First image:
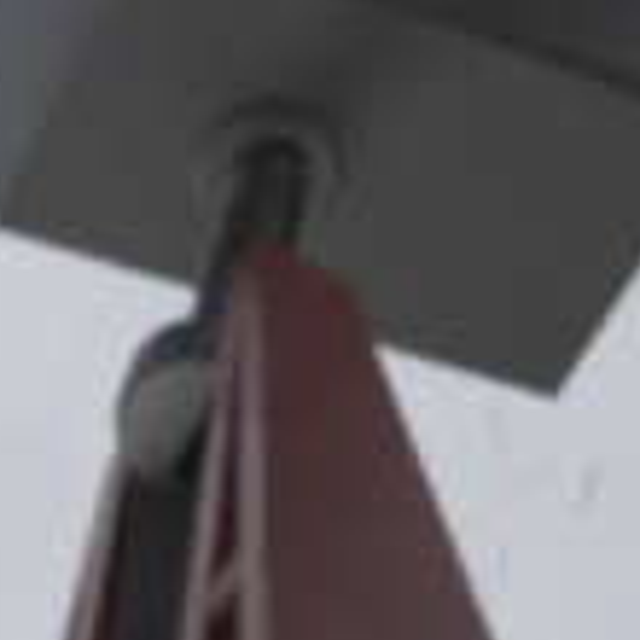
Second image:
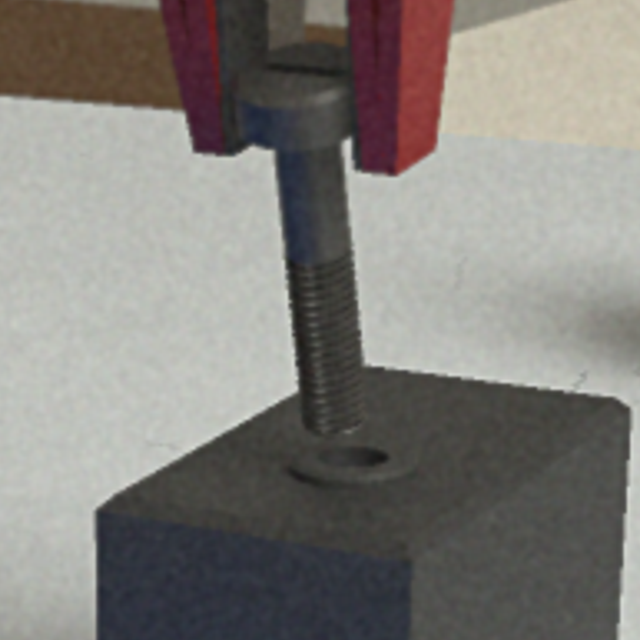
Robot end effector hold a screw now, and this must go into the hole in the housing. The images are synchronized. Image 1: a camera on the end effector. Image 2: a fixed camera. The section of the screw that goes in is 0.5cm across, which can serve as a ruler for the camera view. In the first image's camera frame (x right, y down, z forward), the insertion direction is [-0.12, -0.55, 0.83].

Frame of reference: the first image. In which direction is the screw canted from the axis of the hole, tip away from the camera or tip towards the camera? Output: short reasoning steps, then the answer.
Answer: Tip at (269, 182)
20 mm back along its center line: (225, 349)
If it were straight, that would be at (322, 383)
The difference has a component of 47.8 px towards the camera
At about 14.53 px/mm, that's 47.8 / 14.53 = 3.3 mm
Its rear end leans asin(3.3 / 20) = 9° that way, so its tip points away from the camera
Answer: away
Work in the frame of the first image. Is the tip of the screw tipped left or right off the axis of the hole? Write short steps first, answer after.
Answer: Tip at (269, 182)
20 mm back along its center line: (225, 349)
If it were straight, that would be at (322, 383)
The difference has a component of 85.0 px left
At about 18.55 px/mm, that's 85.0 / 18.55 = 4.6 mm
Its rear end leans asin(4.6 / 20) = 13° that way, so its tip points right
Answer: right
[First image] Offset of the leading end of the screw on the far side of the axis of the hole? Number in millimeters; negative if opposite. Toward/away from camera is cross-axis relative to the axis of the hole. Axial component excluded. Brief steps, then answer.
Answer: The first image: tip at (269, 182), hole at (270, 174)
The second image: tip at (335, 421), hole at (353, 456)
Let g be the gap along the axis, d the offset away from the first image's camera, and s the offset to the right in the first image
s ≈ -0.1 mm
In the first image it looks 0.4 mm out along the axis: 0.56 g + 0.83 d = 0.4
In the second image it looks 2.6 mm out along the axis: 0.96 g + 0.07 d + 0.29 s = 2.6
Solving: g = 2.8 mm, d = -1.4 mm
Answer: -1.4
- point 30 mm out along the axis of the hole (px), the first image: (353, 487)
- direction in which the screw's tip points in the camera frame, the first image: [0.14, -0.45, 0.88]
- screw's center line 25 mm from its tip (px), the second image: (304, 113)
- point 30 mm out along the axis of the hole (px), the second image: (364, 48)
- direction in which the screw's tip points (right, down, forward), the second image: [0.19, 0.80, 0.57]
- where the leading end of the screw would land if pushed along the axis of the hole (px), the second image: (334, 458)
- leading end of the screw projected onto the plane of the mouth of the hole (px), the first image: (263, 157)
